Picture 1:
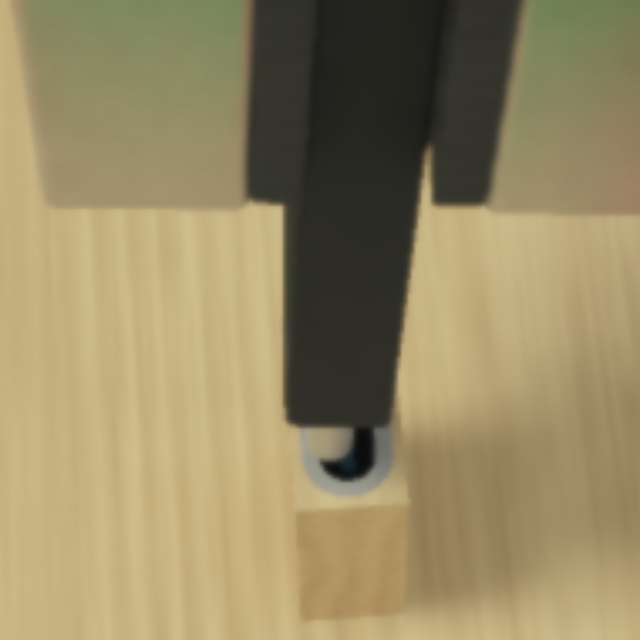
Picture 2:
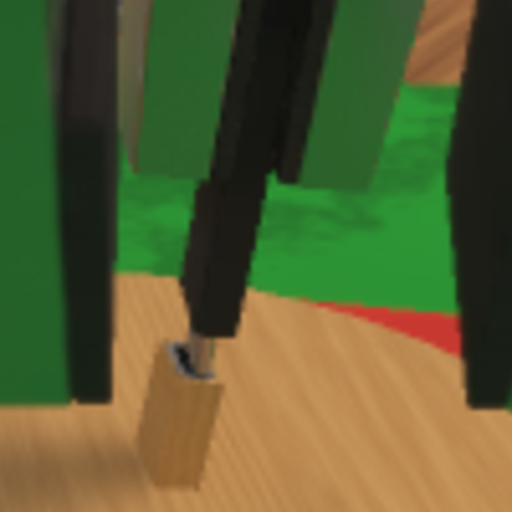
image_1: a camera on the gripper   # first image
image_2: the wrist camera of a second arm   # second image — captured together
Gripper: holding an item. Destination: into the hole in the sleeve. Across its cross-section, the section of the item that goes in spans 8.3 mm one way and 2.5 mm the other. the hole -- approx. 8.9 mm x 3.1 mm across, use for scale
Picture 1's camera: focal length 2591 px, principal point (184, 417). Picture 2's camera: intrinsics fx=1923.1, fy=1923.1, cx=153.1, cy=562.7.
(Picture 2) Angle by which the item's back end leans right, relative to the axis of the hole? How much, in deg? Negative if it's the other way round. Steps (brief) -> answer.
Leading end at (198, 359)
30 mm back along its center line: (239, 144)
If it were straight, that would be at (249, 136)
The difference has a component of 8.3 px left
At about 8.35 px/mm, that's 8.3 / 8.35 = 1.0 mm
Its back end leans asin(1.0 / 30) = 2° that way, so its leading end points right
=> -2
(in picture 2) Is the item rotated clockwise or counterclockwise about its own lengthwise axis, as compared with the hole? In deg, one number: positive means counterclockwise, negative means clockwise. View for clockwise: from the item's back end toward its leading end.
-3
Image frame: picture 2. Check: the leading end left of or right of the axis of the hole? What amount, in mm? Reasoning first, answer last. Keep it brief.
Leading end at (198, 359), hole at (190, 360)
Gap along the axis ≈ 0.5 mm
Pushed straight in, it lands at (197, 362)
Its miss has a component of 6.9 px right
Scale that way ≈ 7.78 px/mm
Offset = 6.9 / 7.78 = 0.9 mm
=> 0.9 mm right
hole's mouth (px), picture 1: (343, 409)
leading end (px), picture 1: (328, 398)
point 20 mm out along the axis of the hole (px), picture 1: (341, 220)
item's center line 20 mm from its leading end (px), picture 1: (349, 175)
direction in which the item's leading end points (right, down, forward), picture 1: [0.00, 0.54, 0.84]
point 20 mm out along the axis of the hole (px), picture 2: (223, 215)
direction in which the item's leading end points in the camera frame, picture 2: [-0.15, 0.79, 0.60]
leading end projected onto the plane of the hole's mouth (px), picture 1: (328, 403)
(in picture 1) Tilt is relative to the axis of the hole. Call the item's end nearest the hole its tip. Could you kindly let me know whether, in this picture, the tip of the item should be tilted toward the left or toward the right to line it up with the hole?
The tip should be tilted toward the right.
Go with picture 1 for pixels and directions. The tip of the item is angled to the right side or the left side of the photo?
It is angled to the left side.
